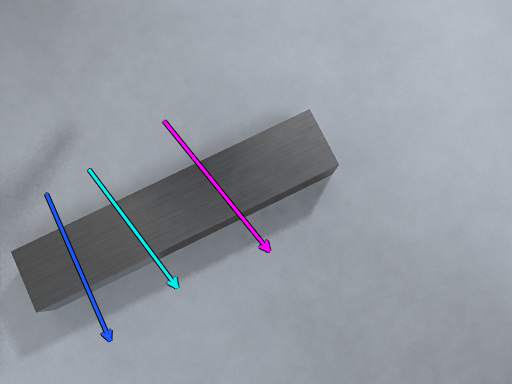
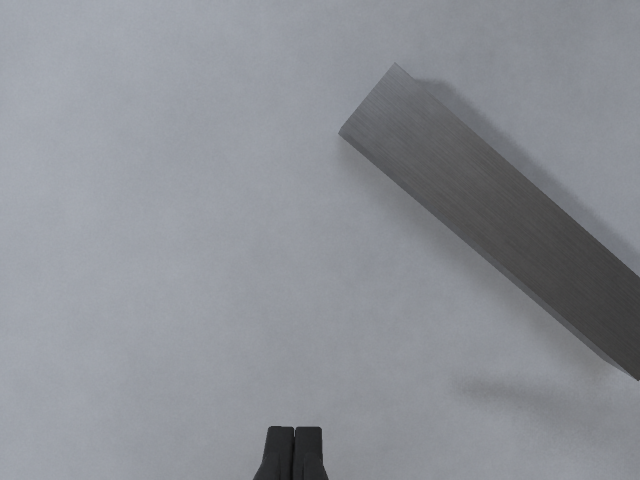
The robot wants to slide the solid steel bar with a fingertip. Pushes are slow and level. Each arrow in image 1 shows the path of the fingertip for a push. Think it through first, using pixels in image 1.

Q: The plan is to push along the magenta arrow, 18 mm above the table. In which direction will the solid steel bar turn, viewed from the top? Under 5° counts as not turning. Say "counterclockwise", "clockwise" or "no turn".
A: Center of mass: [180, 210]
Path: [164, 121] to [268, 250]
Looking along the push, its line passes 19 mm left of the center of mass.
Pushing on the left turns it clockwise.
Answer: clockwise
